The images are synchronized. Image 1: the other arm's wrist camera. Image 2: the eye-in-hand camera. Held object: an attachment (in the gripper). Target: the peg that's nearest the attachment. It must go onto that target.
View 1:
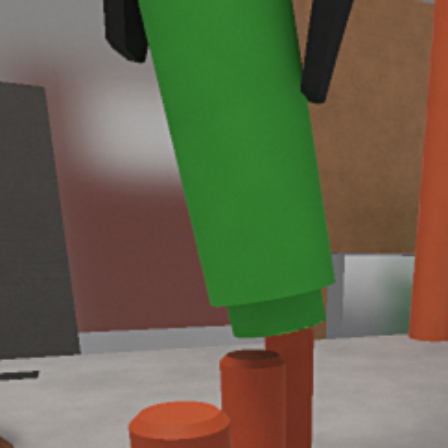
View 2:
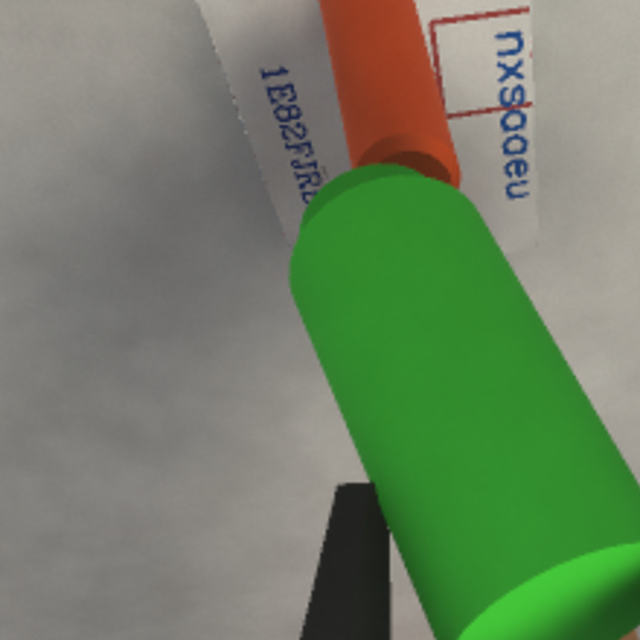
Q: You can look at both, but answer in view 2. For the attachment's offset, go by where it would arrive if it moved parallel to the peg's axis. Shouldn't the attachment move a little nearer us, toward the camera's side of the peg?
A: Yes

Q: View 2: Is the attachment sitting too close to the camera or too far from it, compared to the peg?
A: Too far

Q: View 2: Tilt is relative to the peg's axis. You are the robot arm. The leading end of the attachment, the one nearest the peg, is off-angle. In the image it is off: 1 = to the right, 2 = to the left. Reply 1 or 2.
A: 2

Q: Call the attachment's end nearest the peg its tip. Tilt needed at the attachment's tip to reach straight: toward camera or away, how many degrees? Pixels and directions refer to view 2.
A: Toward, 2°

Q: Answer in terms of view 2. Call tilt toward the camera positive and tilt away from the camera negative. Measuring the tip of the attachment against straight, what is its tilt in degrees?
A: -2°

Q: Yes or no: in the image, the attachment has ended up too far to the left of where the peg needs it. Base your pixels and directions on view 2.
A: Yes

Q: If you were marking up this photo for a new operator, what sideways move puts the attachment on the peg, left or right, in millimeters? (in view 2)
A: Right, 8 mm

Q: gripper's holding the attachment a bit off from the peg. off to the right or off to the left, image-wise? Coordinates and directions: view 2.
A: to the left
